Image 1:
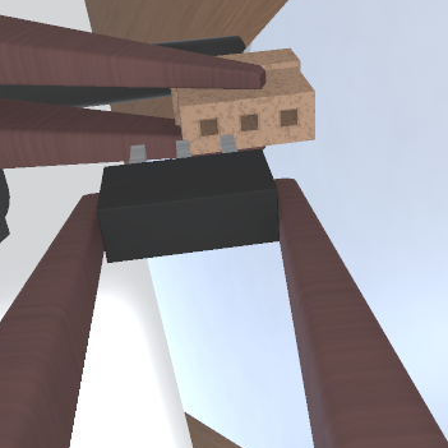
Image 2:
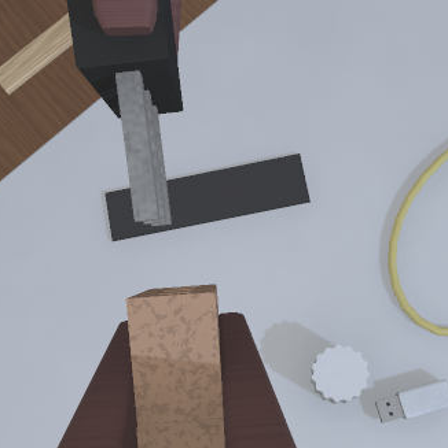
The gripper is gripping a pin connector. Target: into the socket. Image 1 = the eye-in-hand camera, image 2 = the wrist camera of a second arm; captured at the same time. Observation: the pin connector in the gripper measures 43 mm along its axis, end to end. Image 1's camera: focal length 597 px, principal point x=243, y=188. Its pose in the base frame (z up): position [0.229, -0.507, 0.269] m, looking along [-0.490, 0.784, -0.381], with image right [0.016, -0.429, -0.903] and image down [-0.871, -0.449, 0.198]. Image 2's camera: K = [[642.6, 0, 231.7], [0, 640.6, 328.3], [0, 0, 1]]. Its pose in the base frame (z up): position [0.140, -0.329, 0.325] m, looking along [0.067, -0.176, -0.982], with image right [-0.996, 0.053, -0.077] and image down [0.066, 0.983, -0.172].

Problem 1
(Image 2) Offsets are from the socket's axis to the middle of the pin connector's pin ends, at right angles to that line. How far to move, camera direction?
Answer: 20.3 mm away from the camera.
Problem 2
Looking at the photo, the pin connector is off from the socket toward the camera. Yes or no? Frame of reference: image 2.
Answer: Yes
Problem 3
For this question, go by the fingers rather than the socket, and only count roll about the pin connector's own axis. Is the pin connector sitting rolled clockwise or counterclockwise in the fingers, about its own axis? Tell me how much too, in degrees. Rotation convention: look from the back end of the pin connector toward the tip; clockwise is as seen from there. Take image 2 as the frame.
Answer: counterclockwise, 0.3°
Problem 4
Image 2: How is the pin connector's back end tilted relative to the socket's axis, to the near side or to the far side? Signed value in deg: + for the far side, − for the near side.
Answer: -1.3
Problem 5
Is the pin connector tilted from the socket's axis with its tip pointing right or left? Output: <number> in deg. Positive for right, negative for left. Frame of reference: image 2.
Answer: 2.4
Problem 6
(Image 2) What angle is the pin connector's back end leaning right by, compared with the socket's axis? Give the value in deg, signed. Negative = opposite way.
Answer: -2.4
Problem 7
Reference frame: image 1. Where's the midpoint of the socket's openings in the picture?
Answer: x=249, y=123
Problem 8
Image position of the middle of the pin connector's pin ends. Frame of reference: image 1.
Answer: x=183, y=146
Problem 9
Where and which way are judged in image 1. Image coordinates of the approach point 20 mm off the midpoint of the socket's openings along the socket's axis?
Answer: x=262, y=153
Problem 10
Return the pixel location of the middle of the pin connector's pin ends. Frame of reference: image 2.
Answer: x=155, y=223
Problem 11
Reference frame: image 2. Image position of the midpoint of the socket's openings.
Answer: x=177, y=290
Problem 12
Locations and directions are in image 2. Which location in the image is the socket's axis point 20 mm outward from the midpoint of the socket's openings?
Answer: x=169, y=192
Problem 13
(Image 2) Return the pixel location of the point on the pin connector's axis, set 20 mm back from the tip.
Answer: x=140, y=103
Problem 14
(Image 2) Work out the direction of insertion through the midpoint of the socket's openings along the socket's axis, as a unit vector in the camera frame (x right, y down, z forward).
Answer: [0.07, 0.99, 0.11]
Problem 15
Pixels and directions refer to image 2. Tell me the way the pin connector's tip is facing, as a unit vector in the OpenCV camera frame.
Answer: [0.11, 0.98, 0.13]
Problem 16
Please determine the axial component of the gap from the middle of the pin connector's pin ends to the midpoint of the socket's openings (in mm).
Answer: 12.7 mm
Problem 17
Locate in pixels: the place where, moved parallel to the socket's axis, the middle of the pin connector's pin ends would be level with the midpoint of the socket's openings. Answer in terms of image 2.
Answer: x=161, y=296
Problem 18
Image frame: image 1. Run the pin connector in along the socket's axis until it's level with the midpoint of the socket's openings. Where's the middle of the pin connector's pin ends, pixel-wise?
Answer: x=180, y=127
